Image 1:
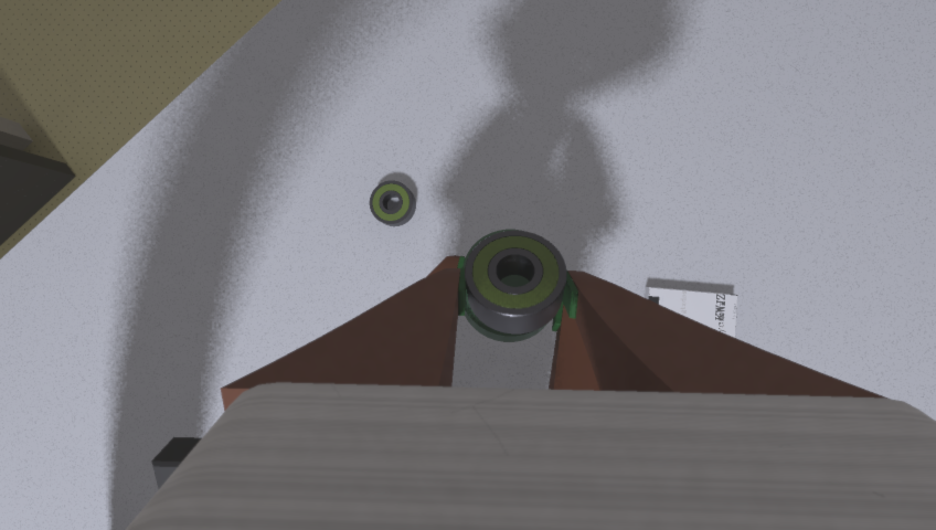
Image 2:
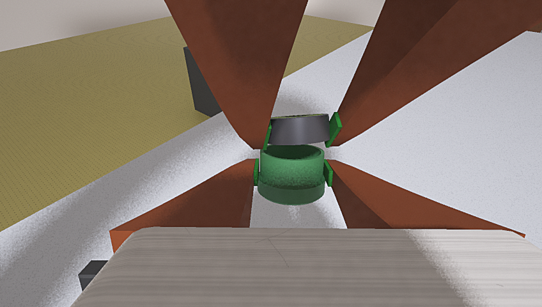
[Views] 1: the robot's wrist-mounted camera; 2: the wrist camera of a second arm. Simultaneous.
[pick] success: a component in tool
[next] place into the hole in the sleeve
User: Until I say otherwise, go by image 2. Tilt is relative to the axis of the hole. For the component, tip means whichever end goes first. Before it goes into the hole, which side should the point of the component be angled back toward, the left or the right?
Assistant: It should be angled back toward the left.
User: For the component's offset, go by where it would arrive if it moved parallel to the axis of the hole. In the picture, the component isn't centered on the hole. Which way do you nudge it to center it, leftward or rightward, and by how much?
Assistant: Leftward, 3 mm
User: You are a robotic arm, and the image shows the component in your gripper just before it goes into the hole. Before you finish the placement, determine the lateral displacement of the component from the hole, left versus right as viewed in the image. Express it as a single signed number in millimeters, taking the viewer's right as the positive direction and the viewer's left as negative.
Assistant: +3 mm
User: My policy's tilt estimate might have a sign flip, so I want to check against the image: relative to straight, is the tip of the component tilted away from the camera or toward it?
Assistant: The tip is tilted toward the camera.
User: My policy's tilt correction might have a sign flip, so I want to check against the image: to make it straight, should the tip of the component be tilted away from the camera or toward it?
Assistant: The tip should be tilted away from the camera.
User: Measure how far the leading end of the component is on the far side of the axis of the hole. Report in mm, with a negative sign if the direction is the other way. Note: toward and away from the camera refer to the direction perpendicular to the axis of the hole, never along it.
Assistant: -10
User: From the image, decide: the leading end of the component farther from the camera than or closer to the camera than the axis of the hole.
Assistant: Closer
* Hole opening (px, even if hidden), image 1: (511, 272)
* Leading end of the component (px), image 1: (514, 290)
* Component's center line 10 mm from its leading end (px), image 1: (515, 273)
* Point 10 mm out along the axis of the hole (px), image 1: (514, 259)
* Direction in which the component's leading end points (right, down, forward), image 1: [0.07, 0.55, 0.83]
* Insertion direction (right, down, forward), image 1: [0.01, 0.43, 0.90]
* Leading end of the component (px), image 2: (298, 140)
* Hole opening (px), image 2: (292, 150)
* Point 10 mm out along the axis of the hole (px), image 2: (292, 132)
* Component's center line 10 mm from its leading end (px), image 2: (296, 120)
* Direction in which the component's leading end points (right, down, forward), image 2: [0.07, 0.98, 0.16]
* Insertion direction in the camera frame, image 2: [-0.01, 0.96, 0.28]
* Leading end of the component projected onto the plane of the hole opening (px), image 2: (297, 156)
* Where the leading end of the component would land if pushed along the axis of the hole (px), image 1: (512, 299)
